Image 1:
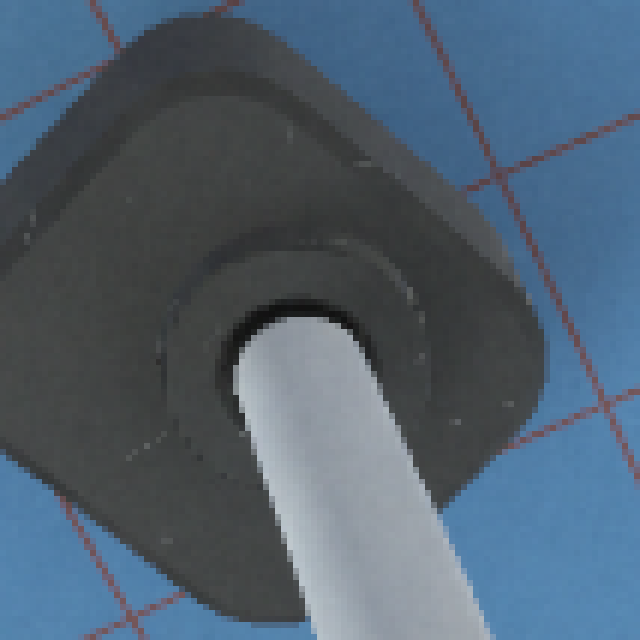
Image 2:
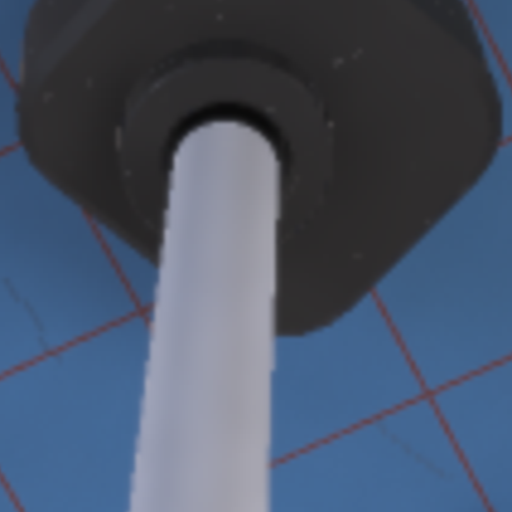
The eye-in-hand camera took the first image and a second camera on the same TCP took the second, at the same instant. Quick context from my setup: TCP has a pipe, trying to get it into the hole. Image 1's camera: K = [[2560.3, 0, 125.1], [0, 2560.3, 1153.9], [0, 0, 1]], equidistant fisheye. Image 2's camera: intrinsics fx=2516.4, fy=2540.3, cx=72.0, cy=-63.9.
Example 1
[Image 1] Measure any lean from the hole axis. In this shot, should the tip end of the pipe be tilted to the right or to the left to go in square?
It should be tilted to the right.
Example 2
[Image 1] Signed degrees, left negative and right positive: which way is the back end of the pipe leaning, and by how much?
+4°
